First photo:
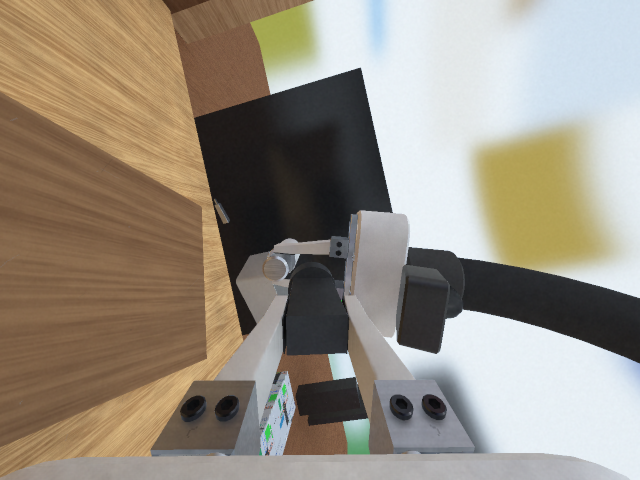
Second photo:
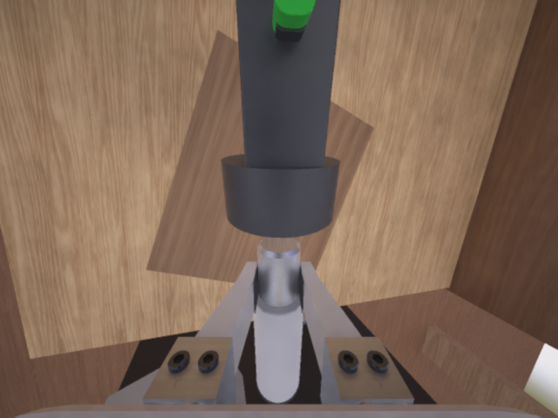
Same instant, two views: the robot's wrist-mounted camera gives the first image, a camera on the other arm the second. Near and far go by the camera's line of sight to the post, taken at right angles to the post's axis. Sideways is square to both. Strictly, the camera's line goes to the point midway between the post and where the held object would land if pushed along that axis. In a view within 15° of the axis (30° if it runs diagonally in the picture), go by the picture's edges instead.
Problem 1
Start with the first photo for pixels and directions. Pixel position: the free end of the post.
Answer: (274, 269)

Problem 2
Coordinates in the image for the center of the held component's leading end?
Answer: (311, 283)

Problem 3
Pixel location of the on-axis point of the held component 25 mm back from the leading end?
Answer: (312, 295)

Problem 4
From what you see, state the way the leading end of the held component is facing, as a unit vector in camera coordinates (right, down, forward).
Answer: [-0.07, -0.12, 0.99]

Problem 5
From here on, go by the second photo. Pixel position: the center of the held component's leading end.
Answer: (279, 211)

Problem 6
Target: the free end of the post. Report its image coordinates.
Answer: (278, 242)

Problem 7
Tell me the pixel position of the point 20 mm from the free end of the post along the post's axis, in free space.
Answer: (279, 208)

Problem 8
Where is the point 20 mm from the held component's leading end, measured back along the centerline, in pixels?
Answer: (280, 146)

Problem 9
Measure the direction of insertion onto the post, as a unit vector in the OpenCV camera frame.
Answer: [-0.01, 0.94, 0.33]

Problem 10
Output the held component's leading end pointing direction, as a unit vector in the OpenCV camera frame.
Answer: [-0.01, 0.92, 0.38]

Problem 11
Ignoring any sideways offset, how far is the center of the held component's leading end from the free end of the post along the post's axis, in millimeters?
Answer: 30.3 mm

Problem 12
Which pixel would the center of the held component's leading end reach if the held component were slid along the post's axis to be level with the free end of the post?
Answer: (279, 287)

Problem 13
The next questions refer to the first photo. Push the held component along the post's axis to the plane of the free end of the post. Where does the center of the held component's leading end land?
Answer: (312, 272)

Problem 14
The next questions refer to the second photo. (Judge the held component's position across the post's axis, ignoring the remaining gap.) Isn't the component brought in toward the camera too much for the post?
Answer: Yes

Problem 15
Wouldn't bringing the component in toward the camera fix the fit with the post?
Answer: No

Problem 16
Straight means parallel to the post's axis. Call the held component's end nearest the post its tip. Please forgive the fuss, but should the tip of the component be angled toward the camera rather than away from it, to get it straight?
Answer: Yes

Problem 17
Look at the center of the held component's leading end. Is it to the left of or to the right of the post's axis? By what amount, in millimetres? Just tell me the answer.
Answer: right, 0.2 mm

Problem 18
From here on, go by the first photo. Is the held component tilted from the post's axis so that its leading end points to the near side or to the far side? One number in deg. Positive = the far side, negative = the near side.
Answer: 1
